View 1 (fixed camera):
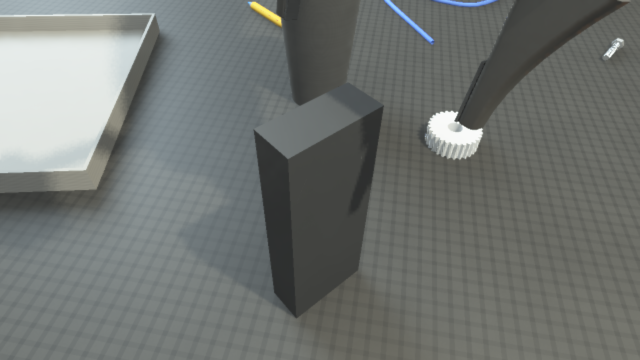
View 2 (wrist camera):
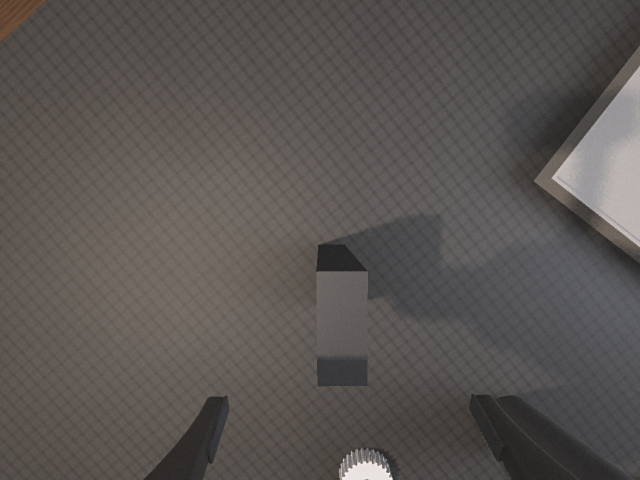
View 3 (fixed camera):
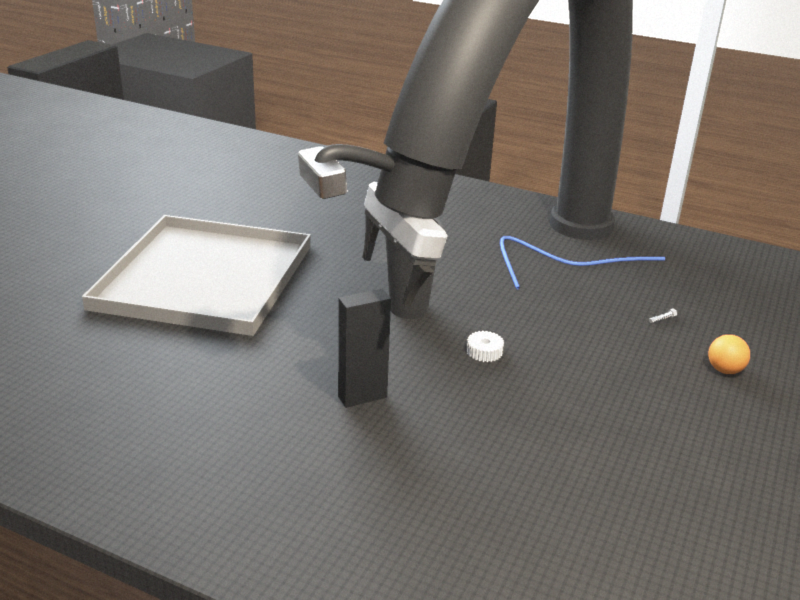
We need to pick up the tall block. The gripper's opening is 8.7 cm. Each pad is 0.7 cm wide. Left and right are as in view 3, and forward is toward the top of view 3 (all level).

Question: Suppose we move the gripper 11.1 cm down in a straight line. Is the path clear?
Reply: No.
